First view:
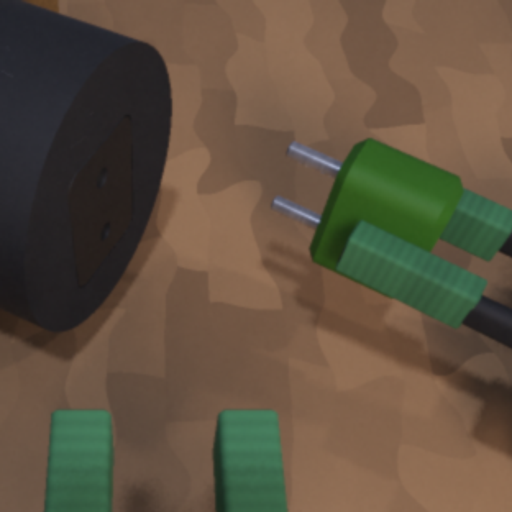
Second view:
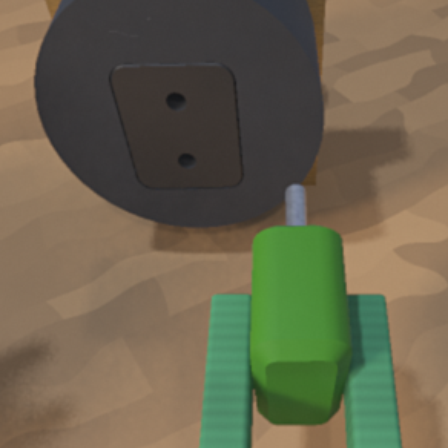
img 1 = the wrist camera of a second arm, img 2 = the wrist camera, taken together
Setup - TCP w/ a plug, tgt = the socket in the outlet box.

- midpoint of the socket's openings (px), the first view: (103, 205)
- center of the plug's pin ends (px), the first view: (280, 176)
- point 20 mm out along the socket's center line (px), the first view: (169, 231)
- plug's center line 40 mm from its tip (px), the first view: (417, 238)
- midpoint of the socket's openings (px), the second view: (182, 132)
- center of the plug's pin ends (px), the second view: (295, 219)
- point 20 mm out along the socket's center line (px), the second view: (175, 180)
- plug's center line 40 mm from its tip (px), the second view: (299, 376)
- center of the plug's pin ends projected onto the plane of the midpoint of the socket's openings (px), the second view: (289, 121)
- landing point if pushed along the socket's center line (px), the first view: (156, 131)
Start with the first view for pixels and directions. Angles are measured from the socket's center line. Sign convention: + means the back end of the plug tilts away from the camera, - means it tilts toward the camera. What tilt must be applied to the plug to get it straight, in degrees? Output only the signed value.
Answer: -3
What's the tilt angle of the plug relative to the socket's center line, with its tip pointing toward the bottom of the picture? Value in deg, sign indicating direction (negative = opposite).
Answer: -4
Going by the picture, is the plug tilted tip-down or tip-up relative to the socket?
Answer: tip-up
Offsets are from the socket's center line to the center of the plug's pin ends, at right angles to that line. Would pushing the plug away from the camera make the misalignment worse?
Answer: Yes
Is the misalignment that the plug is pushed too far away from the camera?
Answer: Yes
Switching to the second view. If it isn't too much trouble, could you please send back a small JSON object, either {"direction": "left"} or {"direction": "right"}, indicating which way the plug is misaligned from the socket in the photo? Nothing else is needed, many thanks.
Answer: {"direction": "right"}
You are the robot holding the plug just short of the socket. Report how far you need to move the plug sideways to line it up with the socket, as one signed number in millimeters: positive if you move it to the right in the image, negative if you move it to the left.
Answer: -29.4 mm
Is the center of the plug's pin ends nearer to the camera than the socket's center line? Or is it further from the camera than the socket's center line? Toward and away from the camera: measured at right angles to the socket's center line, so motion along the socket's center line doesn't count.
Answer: nearer
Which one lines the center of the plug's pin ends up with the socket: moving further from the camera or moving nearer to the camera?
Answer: further
